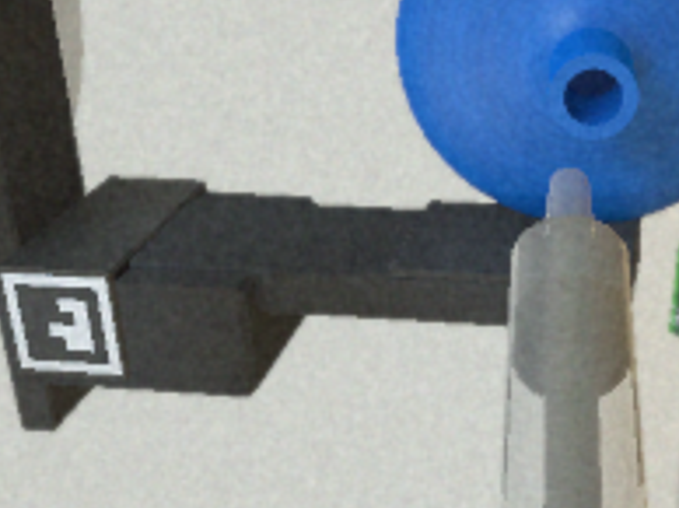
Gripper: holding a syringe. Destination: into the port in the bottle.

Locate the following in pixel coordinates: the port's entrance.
[593, 97]

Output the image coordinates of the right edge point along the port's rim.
[623, 96]

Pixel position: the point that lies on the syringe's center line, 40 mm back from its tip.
[572, 462]

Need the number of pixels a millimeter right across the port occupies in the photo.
8.3

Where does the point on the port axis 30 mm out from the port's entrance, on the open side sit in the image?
[599, 198]

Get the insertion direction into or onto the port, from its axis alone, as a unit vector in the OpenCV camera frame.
[0.00, -0.39, 0.92]

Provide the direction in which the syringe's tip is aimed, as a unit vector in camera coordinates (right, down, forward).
[-0.01, -0.57, 0.82]

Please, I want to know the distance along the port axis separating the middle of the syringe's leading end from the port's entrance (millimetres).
15.3 mm

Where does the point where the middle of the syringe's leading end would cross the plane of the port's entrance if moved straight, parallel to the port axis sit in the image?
[568, 134]

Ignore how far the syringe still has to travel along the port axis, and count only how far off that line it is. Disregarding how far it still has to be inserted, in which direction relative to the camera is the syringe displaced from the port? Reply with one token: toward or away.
away

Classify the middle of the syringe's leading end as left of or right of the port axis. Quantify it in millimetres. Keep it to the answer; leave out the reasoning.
left, 3.1 mm

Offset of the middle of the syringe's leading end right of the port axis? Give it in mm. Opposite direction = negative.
-3.1

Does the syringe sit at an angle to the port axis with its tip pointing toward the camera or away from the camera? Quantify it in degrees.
toward, 12°

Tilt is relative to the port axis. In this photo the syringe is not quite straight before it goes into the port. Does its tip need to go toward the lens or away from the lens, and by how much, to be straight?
Away from the lens, 12°
